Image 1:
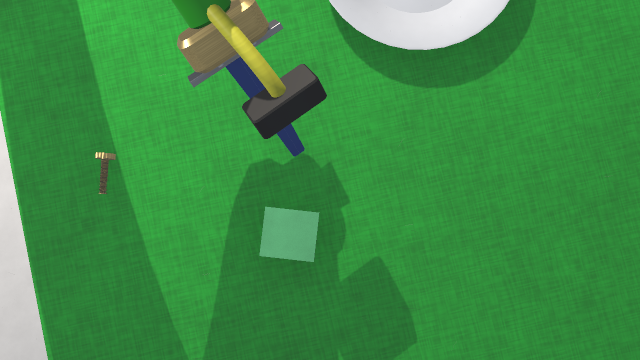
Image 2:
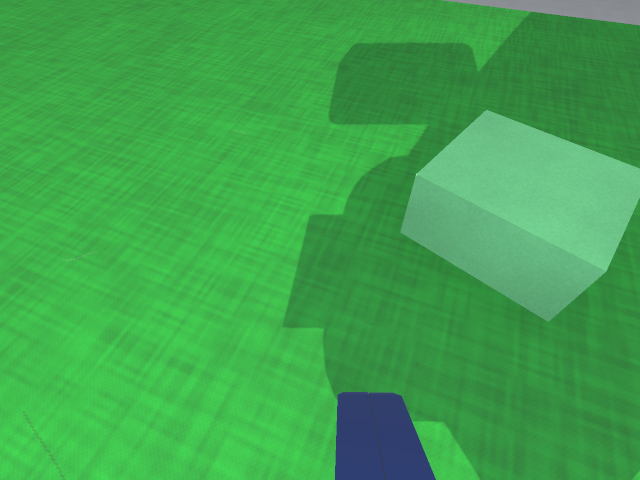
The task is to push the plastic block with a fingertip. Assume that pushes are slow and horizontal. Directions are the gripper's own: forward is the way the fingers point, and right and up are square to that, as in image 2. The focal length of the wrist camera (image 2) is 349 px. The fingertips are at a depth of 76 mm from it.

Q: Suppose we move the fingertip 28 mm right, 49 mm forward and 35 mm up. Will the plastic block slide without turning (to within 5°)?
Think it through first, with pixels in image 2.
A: The push goes from [368, 400] to [441, 205].
In image 2, it goes mostly up.
The center of mass is at [514, 205].
The push's line passes left of the center of mass.
Pushing up, left of the center of mass, turns it clockwise.
Answer: No.

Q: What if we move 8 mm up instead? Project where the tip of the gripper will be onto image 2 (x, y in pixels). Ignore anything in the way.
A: [369, 369]
